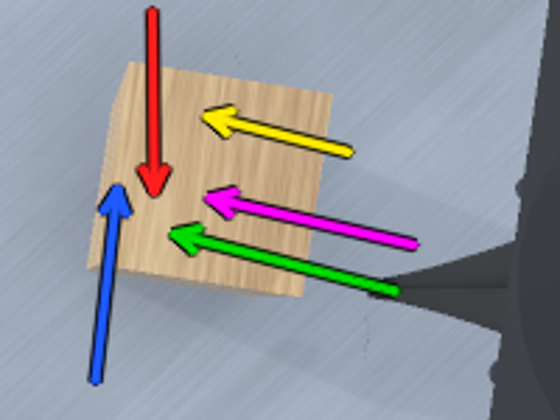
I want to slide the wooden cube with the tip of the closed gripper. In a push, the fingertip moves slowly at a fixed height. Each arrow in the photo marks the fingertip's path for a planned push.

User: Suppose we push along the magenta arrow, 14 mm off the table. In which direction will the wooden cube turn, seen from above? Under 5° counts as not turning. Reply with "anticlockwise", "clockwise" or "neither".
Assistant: neither
